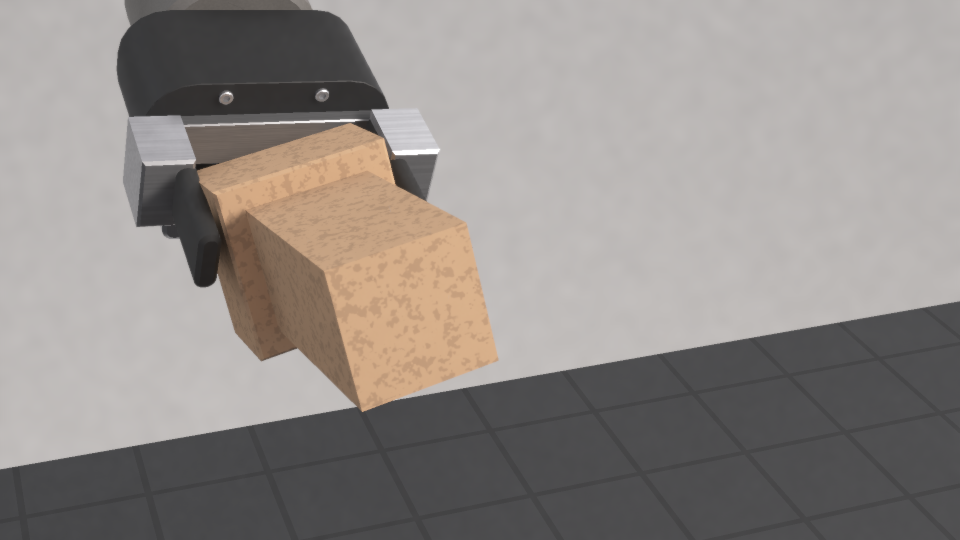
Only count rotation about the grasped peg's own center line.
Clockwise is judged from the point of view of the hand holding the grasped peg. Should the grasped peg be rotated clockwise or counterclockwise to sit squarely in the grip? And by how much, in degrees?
15° counterclockwise
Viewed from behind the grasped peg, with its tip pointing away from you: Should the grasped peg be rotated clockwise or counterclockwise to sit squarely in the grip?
Counterclockwise
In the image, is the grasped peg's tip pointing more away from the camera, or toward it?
Toward
